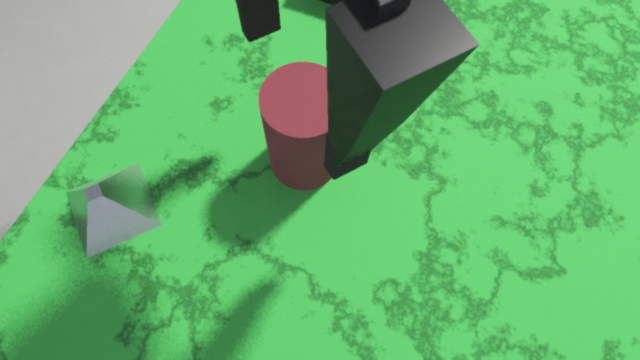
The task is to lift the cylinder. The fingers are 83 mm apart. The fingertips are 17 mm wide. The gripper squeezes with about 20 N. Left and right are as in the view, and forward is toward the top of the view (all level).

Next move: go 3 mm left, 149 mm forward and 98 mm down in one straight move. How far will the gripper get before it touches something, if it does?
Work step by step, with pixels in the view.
Path of the gripper's tip: (301, 92) to (302, 8)
Height above the table: 87 mm to -11 mm
After 25 mm, a finger hits the cylinder at (324, 133).
Answer: About 25 mm
